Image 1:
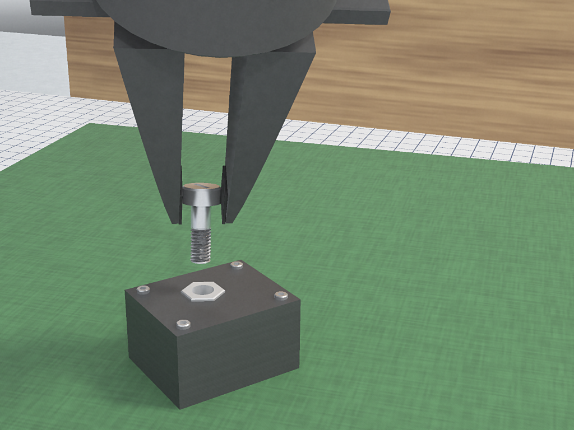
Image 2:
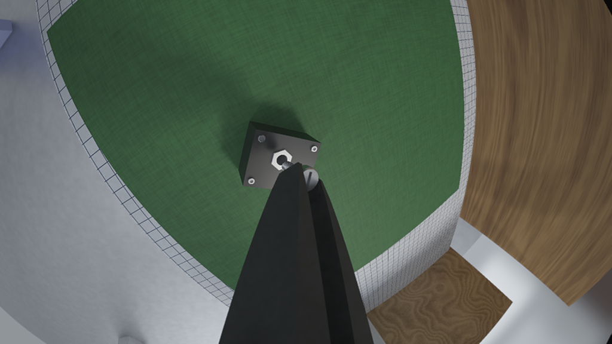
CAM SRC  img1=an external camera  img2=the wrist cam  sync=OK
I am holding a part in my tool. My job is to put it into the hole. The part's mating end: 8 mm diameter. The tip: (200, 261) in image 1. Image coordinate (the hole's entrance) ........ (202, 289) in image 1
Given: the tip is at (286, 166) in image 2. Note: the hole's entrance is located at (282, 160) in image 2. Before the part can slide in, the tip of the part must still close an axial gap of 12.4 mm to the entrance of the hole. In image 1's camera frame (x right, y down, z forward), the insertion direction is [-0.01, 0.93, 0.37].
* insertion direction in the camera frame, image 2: [-0.37, -0.42, 0.83]
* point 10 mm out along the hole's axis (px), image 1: (202, 266)

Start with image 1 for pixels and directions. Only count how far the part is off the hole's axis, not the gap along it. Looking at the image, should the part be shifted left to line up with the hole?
No

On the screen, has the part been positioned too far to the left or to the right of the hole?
It has been positioned too far to the left.
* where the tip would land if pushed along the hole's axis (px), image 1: (201, 290)
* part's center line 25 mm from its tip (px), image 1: (201, 197)
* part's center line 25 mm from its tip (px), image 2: (304, 177)
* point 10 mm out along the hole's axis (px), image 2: (286, 165)

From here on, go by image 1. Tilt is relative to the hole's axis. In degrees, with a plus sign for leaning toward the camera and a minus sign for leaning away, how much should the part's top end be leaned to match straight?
+10°

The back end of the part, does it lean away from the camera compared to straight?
Yes
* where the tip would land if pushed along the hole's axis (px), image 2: (281, 159)

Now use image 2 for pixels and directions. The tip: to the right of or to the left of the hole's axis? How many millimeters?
left, 0.5 mm
